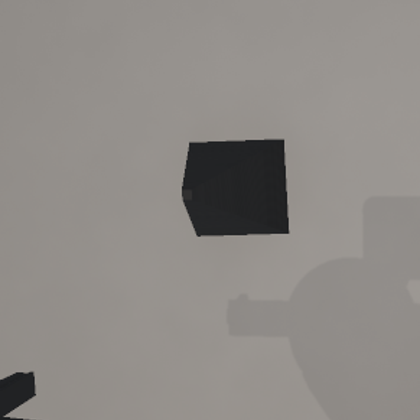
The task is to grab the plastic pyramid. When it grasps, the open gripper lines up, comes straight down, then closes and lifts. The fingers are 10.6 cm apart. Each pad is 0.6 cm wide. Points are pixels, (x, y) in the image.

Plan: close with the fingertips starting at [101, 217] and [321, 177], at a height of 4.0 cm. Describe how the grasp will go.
It's held firmly, and lifts cleanly.
